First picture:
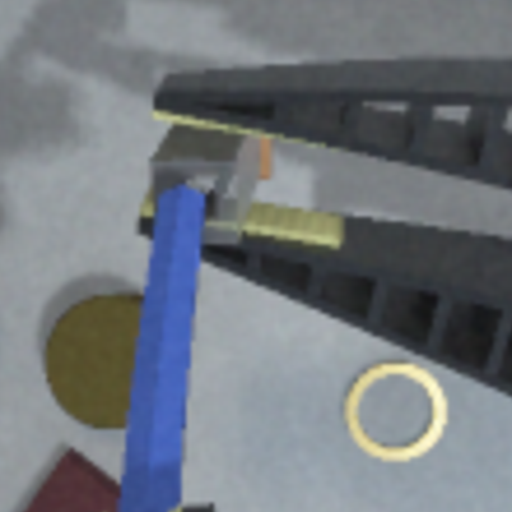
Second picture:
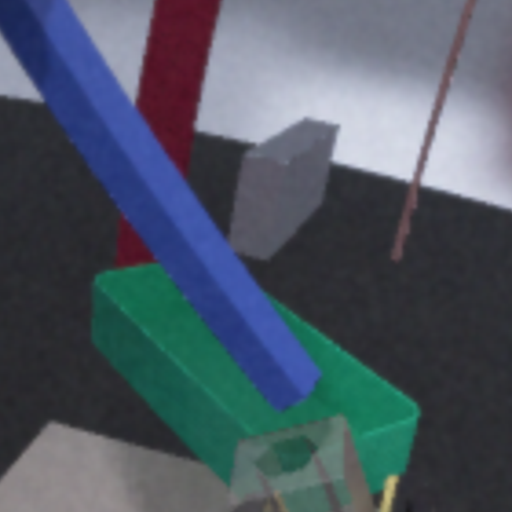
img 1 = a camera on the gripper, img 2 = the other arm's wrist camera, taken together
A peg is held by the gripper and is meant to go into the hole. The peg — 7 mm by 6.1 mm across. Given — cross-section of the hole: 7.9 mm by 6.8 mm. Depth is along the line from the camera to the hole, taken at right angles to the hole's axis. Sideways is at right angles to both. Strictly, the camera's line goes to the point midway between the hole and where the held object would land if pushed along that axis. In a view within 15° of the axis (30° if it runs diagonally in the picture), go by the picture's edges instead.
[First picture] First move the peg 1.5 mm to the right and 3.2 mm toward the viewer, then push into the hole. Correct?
Not yet. That move goes the wrong way. Swing the peg's tail end 11 degrees to the left and 14 degrees toward the viewer, pivoting on its leading end. Turn it 4 degrees anticlockwise, as seen from its tail end. Shift the peg 1.5 mm to the right and 3.2 mm away from the viewer. Then push it straight in.
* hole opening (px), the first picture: [193, 204]
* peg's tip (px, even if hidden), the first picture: [182, 202]
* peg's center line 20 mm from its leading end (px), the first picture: [169, 307]
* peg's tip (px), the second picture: [296, 390]
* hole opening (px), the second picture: [286, 455]
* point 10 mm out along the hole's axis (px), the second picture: [258, 378]
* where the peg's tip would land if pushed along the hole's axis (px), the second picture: [316, 448]
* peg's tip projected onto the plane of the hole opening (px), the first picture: [192, 181]
